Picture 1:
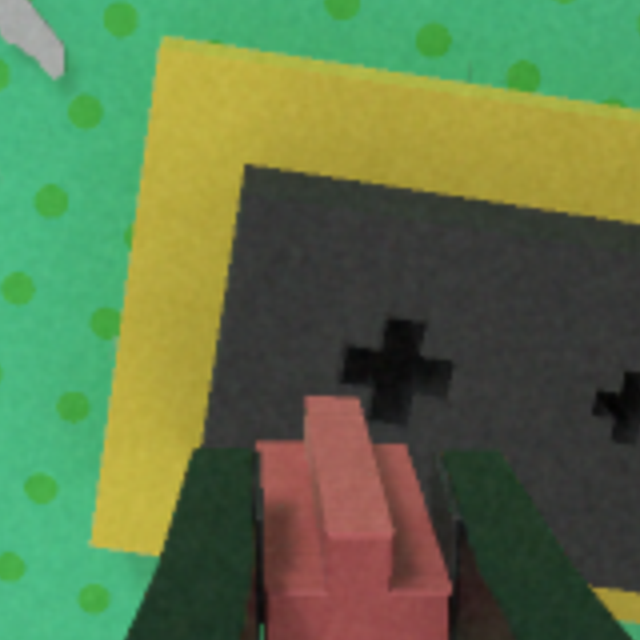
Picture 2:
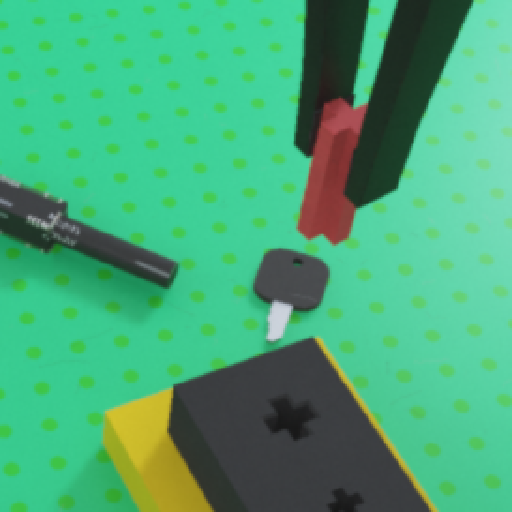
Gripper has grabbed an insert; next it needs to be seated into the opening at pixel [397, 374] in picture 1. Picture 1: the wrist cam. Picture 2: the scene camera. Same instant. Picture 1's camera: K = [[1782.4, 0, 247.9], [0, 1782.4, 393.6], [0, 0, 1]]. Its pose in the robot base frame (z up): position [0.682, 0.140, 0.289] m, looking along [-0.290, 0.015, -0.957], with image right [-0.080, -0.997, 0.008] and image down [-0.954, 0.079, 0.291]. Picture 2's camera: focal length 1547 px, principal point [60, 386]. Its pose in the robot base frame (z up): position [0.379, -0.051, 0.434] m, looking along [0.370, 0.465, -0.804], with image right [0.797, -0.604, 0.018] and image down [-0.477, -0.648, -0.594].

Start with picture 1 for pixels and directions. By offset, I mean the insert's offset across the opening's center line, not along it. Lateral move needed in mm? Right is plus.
10.6 mm

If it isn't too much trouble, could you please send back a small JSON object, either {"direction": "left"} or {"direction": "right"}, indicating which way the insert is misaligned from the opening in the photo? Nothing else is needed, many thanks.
{"direction": "left"}

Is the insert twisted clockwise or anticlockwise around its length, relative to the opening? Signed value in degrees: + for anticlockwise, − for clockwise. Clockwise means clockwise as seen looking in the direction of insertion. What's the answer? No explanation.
8

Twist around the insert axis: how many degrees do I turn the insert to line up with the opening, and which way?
8°, clockwise

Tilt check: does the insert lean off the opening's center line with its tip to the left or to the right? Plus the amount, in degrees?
Left, 1°

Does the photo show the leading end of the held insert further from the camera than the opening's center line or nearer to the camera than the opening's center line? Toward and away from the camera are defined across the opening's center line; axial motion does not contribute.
Nearer

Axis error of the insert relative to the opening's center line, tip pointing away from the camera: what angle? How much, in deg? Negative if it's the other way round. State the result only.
1

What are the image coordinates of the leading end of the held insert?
[330, 467]

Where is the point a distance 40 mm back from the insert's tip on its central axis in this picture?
[357, 617]

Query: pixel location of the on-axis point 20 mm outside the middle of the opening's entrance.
[411, 416]

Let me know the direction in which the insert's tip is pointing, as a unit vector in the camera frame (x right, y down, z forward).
[-0.01, -0.27, 0.96]

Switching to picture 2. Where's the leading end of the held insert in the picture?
[323, 225]

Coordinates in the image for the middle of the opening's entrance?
[290, 417]

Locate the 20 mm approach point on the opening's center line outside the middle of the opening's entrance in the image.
[299, 378]

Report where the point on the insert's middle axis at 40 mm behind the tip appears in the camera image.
[350, 120]

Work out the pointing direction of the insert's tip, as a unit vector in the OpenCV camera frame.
[-0.04, 0.60, 0.80]

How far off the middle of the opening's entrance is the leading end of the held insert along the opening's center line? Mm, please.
69.3 mm

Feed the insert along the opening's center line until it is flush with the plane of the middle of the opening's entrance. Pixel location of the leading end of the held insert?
[289, 374]

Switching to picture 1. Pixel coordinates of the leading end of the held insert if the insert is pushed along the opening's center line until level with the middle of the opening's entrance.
[304, 305]

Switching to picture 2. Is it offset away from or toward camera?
Away
